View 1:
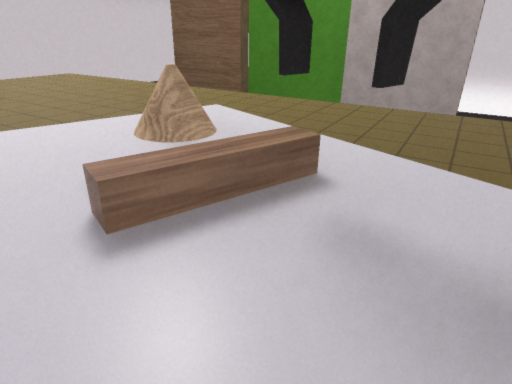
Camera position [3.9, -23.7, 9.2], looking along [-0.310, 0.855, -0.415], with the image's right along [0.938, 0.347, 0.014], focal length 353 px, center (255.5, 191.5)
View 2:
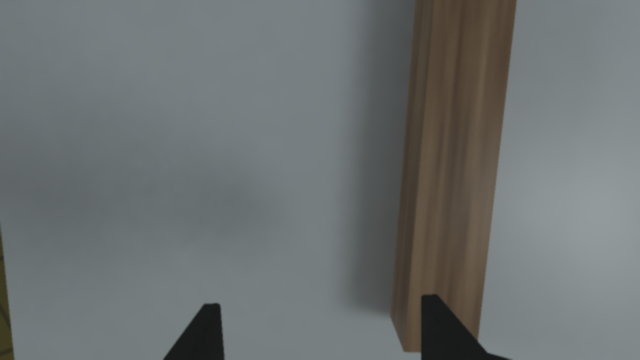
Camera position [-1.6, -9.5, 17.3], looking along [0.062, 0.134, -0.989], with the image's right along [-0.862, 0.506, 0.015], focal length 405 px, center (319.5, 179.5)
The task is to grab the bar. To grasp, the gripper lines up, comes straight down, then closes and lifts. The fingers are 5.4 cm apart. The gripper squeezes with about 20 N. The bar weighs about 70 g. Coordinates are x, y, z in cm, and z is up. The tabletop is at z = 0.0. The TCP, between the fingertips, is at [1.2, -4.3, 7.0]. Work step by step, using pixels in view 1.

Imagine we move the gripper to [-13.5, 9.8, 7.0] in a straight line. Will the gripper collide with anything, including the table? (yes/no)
Path of the gripper's tip: [336, 79] to [208, 54]
Height above the table: 7.0 cm to 7.0 cm
Nothing is in the way.
Answer: no
